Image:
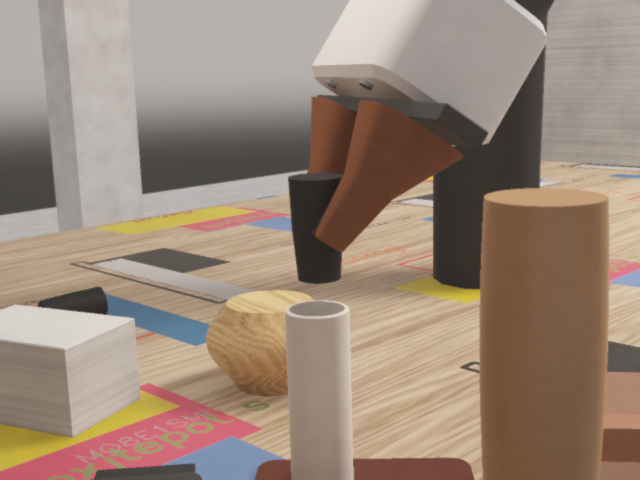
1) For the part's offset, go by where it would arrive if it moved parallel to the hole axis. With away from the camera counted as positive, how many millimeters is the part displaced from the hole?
16.6 mm

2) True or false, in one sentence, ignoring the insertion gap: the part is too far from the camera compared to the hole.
True, it is too far from the camera.

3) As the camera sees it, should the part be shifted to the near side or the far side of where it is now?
the near side

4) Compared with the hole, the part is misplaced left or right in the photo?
Right

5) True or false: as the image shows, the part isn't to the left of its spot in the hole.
True

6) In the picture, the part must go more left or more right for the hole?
More left
